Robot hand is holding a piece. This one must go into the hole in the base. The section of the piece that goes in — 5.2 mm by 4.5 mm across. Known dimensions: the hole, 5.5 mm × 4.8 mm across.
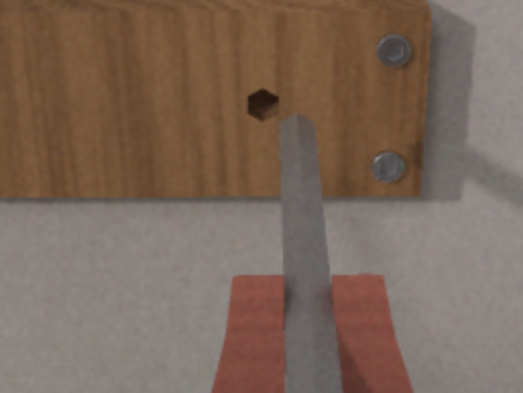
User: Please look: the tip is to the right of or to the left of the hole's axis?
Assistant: Right
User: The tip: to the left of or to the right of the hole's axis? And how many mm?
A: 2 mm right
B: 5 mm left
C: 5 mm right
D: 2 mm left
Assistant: C
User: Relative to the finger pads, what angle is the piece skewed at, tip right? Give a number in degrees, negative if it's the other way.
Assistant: 0
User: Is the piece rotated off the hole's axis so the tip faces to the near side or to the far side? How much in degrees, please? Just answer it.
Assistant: 0°
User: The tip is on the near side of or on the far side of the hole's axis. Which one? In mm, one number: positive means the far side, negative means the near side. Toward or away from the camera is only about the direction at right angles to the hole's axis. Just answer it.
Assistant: -4
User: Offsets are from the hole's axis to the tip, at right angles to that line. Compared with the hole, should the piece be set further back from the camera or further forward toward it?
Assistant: Further back
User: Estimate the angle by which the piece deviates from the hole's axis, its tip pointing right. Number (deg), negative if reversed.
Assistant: 0
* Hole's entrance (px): [262, 105]
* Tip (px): [296, 130]
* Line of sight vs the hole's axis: 20°
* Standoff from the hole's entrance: 21 mm
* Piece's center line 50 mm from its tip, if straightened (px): [306, 335]
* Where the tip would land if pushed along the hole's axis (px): [294, 79]
